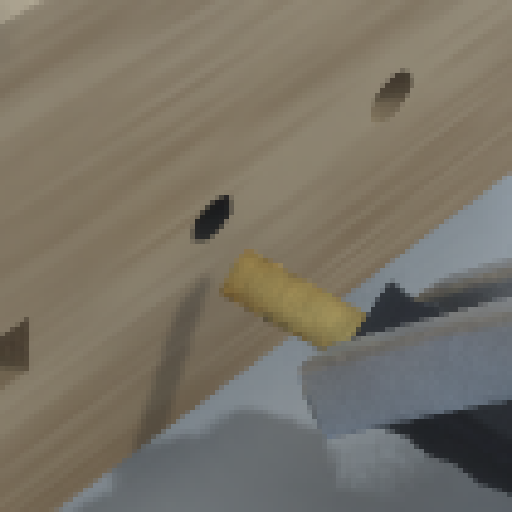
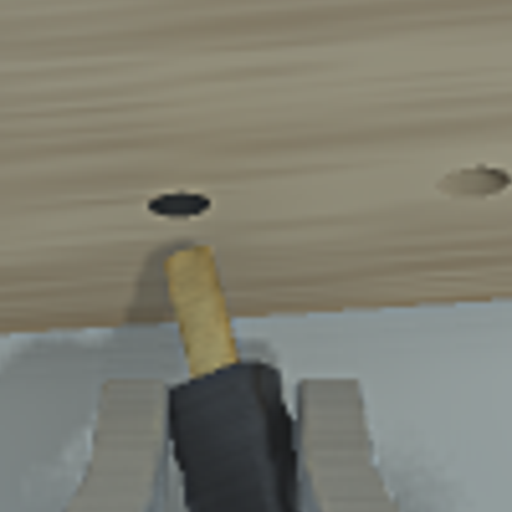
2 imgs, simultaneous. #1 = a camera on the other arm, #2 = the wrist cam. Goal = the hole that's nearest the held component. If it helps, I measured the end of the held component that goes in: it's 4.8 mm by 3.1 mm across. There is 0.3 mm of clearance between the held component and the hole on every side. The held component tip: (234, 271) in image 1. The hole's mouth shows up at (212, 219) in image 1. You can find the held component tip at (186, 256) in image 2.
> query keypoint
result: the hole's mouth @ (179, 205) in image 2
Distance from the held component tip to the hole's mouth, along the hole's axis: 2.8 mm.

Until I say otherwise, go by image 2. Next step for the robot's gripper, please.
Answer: Swing the held component's rear end 13° left and 10° to the near side, pivoting on its tip. Twist it 21° clockwise, as seen from its rear end. Shift the held component 0.6 mm left and 3.9 mm to the near side. Then push it straight in.
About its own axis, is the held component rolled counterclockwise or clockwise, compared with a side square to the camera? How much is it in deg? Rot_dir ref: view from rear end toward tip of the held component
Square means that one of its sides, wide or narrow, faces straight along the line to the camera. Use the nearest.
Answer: Can't tell exactly from this view: probably between 18° counterclockwise and 57° counterclockwise. I'd look again from closer, or from another side.
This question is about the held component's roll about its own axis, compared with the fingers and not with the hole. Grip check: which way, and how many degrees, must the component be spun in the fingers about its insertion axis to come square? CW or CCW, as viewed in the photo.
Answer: CW 26°
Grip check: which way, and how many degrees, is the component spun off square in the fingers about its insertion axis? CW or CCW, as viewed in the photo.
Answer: CCW 26°
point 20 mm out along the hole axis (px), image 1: (404, 320)
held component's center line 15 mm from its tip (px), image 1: (386, 355)
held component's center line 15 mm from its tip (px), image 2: (226, 412)
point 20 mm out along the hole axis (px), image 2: (179, 409)
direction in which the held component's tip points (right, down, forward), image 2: [-0.24, -0.95, 0.21]
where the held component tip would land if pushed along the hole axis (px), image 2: (186, 229)
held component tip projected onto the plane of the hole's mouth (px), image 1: (208, 258)
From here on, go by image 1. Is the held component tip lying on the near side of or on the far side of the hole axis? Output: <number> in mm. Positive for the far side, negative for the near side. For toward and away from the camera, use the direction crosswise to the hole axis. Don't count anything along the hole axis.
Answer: +2.6
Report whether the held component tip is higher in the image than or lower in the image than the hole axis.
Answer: lower
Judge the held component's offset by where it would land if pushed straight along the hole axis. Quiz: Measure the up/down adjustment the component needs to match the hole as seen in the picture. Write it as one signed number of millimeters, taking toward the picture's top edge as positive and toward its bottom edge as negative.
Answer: +3.0 mm
